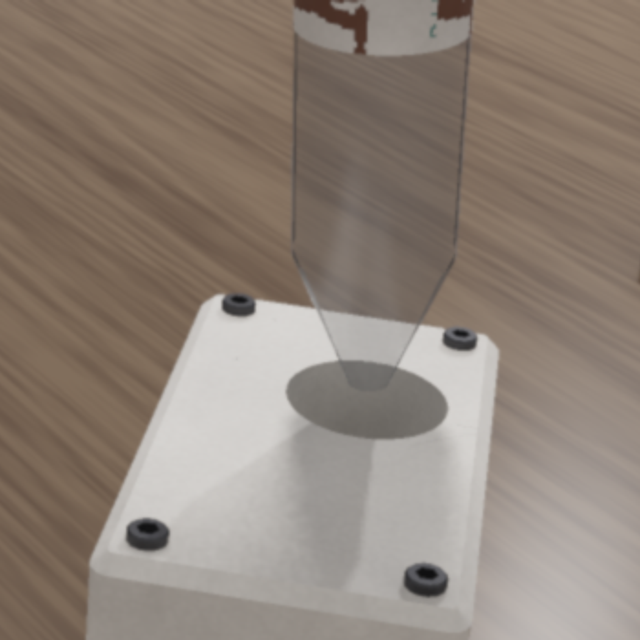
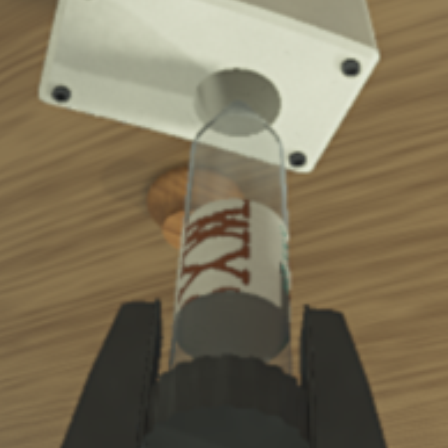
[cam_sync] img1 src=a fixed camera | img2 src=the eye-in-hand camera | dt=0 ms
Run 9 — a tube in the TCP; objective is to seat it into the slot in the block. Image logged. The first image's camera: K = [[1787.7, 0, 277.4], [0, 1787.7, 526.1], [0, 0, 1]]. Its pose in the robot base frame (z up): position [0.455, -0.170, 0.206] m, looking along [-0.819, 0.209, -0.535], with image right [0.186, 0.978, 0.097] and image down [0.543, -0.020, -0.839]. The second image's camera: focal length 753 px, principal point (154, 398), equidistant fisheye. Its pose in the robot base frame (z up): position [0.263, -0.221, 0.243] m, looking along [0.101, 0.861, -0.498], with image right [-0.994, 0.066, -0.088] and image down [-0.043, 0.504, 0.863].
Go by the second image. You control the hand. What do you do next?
Swing the tube's rear end 5 deg farther from the camera, pivoting on its tip. Then guide it straight in.
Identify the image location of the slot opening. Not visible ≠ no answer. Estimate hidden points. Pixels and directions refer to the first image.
(367, 398)
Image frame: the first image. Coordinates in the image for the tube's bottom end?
(368, 382)
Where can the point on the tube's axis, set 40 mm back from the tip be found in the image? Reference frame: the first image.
(380, 71)
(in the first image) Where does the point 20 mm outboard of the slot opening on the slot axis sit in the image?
(387, 252)
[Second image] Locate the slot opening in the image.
(237, 103)
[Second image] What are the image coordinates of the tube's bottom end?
(238, 109)
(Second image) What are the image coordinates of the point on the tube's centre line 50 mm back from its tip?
(234, 257)
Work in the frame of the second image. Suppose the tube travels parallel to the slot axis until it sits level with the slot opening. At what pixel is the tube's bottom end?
(238, 103)
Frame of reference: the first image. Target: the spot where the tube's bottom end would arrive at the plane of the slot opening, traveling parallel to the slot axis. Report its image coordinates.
(366, 397)
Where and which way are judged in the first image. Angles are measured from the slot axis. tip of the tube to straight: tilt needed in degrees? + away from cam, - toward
-2°
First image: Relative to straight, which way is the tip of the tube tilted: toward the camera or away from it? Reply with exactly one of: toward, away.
away
